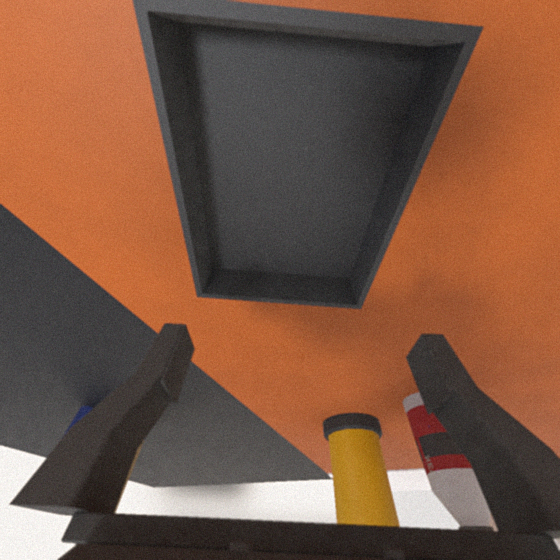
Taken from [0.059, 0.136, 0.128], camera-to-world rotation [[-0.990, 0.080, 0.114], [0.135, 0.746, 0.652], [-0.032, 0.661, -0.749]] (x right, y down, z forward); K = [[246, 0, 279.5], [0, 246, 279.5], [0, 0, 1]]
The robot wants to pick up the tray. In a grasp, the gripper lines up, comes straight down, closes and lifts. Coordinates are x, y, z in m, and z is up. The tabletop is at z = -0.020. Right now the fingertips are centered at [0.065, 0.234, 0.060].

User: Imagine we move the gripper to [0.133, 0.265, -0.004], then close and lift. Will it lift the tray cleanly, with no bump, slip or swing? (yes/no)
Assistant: no

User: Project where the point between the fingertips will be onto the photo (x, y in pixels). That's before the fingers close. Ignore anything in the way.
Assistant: [214, 298]
